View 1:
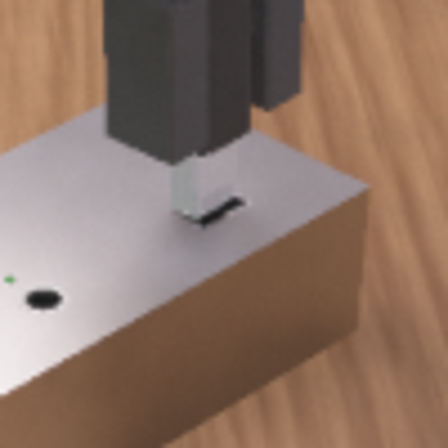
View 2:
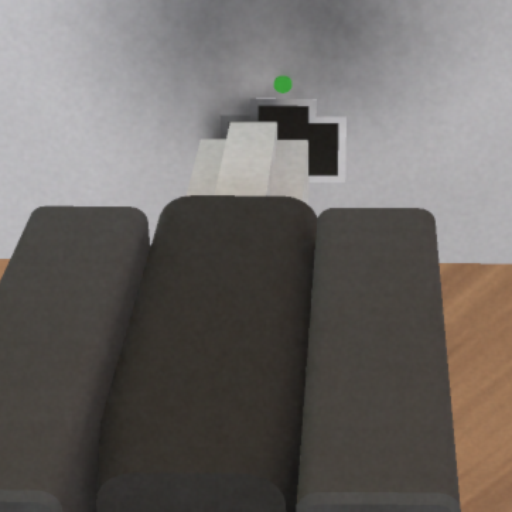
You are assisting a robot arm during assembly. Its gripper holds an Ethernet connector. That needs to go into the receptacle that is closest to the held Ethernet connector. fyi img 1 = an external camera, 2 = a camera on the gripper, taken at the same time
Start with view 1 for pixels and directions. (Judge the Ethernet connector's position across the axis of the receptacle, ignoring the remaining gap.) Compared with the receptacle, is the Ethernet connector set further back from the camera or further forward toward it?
Further forward
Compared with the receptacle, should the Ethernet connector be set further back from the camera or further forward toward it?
Further back
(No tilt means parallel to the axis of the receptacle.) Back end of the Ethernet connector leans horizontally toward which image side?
Left
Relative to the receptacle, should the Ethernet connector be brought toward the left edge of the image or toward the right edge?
It should be brought toward the right edge.
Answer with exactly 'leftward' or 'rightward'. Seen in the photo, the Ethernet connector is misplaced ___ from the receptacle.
leftward
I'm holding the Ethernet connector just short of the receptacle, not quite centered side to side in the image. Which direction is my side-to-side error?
Leftward.
